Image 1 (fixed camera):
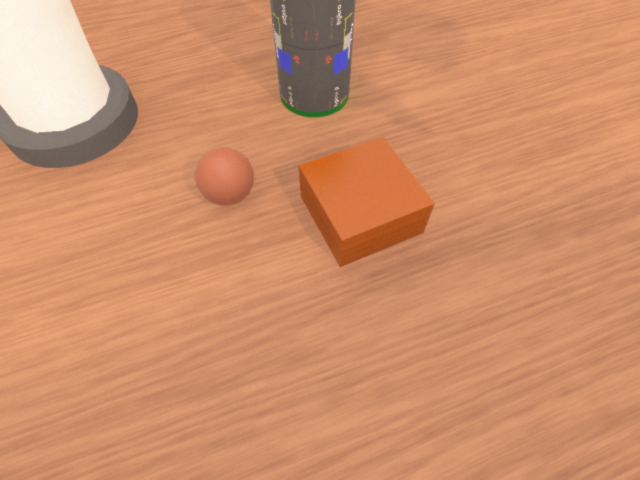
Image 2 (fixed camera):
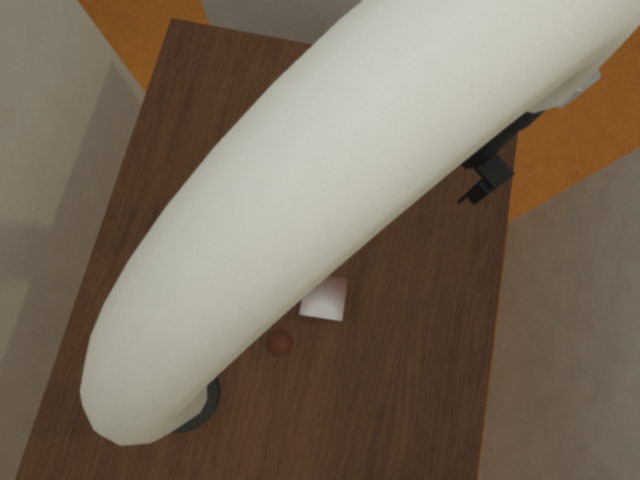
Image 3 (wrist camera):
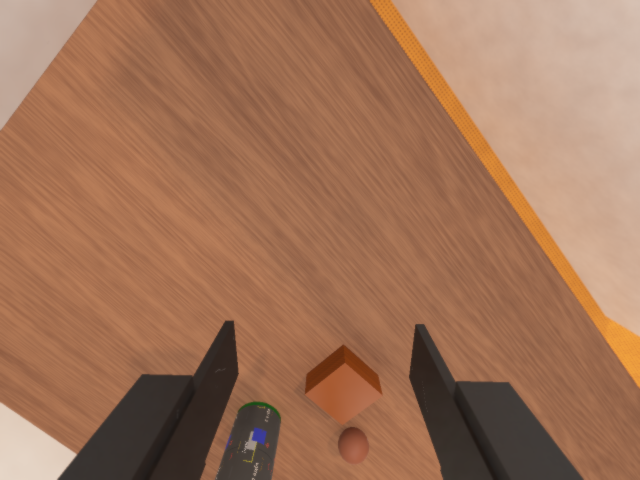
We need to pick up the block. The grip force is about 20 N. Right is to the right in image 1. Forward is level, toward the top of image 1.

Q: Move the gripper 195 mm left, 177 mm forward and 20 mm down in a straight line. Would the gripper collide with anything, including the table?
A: No.
